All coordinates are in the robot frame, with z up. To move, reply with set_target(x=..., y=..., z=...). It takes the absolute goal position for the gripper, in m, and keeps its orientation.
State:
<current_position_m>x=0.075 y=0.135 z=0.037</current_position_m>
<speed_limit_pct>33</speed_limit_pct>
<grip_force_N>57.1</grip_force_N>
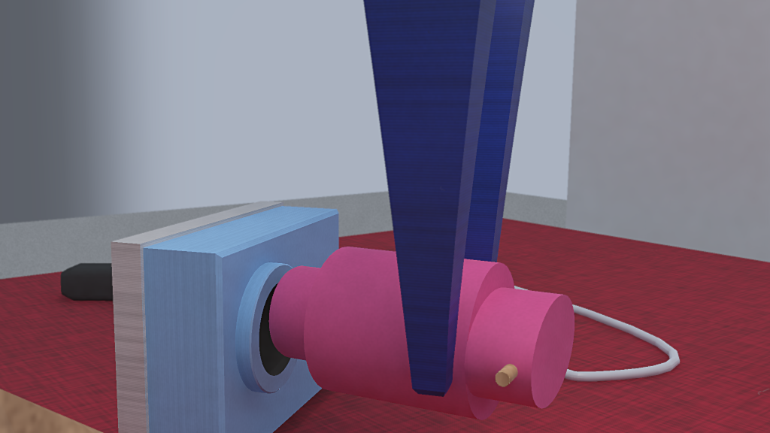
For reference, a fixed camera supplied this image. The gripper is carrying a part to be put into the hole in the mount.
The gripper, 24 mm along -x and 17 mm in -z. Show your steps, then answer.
Now at x=0.075 y=0.135 z=0.037
Move by x=-0.024 y=0.000 z=-0.017
x: 0.075 - 0.024 = 0.051
y: 0.135 + 0.000 = 0.135
z: 0.037 - 0.017 = 0.020
Answer: set_target(x=0.051, y=0.135, z=0.020)
